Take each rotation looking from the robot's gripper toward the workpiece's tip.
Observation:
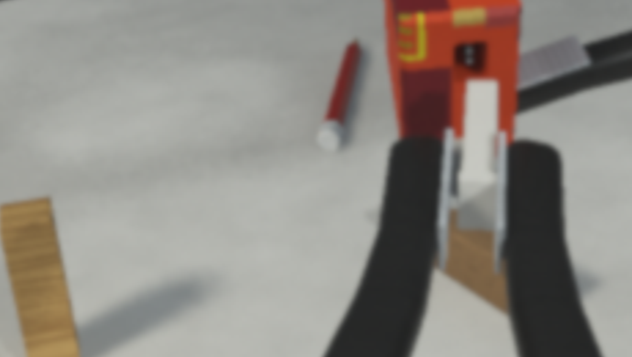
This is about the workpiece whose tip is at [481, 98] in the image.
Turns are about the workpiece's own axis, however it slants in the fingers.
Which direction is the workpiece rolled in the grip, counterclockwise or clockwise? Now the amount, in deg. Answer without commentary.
0°

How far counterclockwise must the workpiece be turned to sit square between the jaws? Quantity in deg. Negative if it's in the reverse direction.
0
